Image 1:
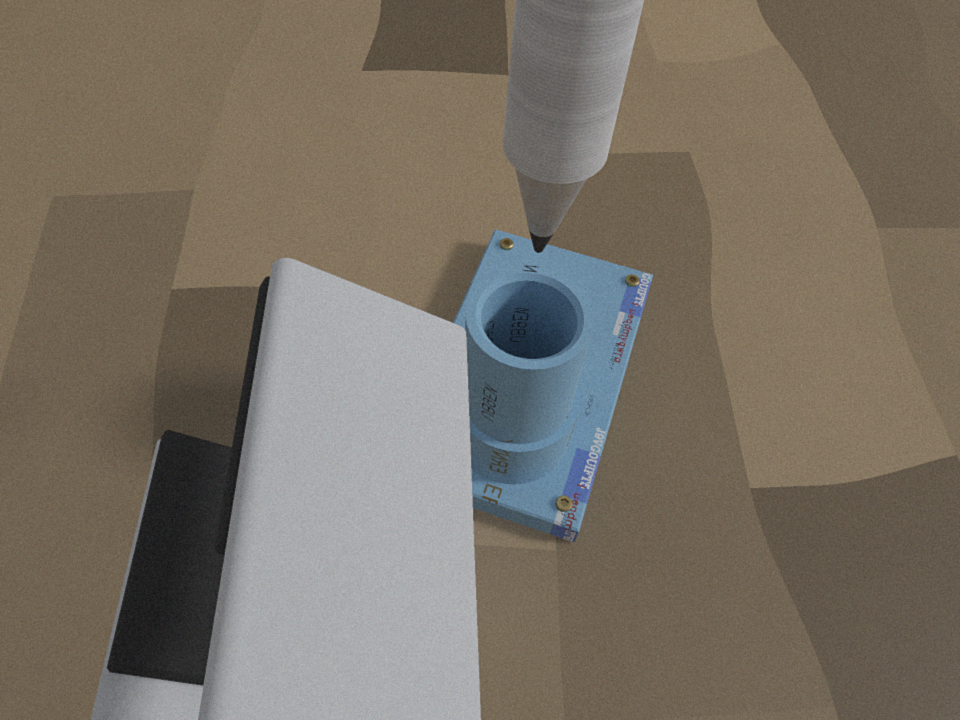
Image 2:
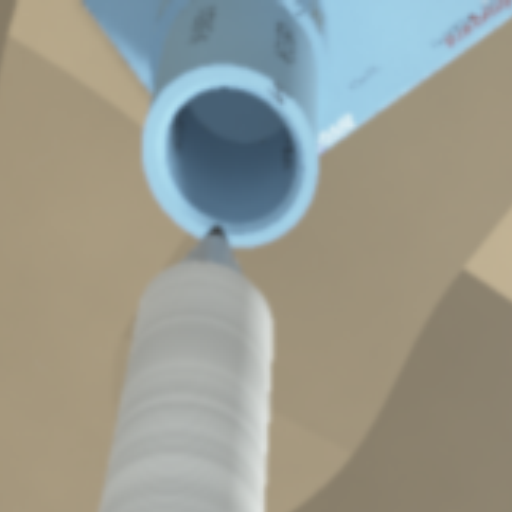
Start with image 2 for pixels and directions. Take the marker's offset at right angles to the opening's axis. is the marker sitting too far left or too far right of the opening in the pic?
too far left

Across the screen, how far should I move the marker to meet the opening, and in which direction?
0.8 mm to the right

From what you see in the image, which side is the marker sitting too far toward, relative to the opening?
The left
